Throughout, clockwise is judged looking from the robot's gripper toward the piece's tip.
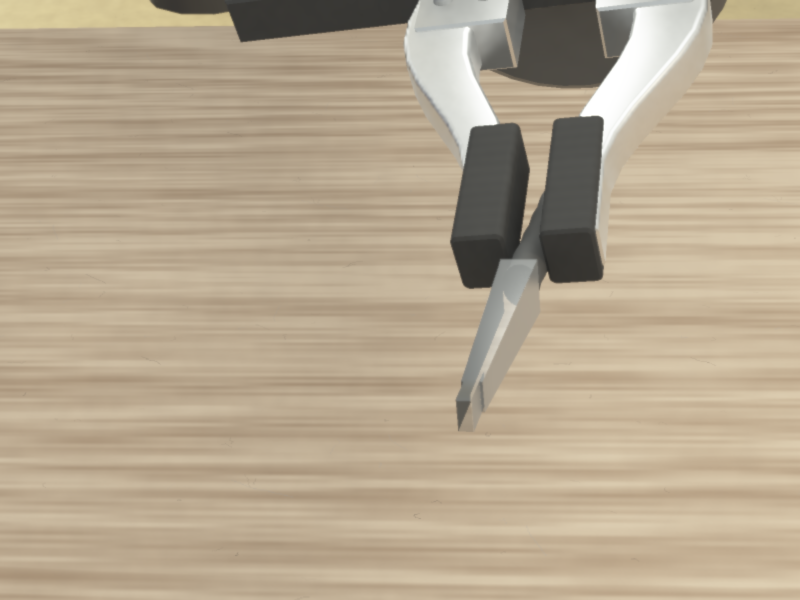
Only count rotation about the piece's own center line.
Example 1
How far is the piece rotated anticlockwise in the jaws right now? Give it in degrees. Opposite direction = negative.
4
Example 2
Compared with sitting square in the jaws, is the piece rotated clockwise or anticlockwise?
anticlockwise
